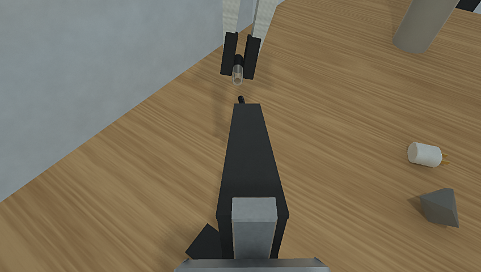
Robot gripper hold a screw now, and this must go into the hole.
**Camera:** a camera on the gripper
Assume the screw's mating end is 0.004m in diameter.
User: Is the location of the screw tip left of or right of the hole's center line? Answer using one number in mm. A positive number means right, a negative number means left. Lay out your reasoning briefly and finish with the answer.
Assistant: Leading end at [240, 97], hole at [237, 80]
Gap along the axis ≈ 19.1 mm
Pushed straight in, it lands at [240, 83]
Its miss has a component of 3.5 px right
Scale that way ≈ 1.34 px/mm
Offset = 3.5 / 1.34 = 2.6 mm
=> 2.6
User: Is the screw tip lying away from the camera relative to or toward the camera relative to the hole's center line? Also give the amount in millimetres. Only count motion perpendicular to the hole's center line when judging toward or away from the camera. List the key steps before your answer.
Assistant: Leading end at [240, 97], hole at [237, 80]
Gap along the axis ≈ 19.1 mm
Pushed straight in, it lands at [240, 83]
Its miss has a component of 2.3 px away from the camera
Scale that way ≈ 1.17 px/mm
Offset = 2.3 / 1.17 = 2.0 mm
=> Away, 2.0 mm
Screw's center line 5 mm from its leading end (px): [241, 101]
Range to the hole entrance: 18.3 cm
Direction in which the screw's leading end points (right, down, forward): [-0.17, -0.65, 0.74]
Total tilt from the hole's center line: 9 degrees
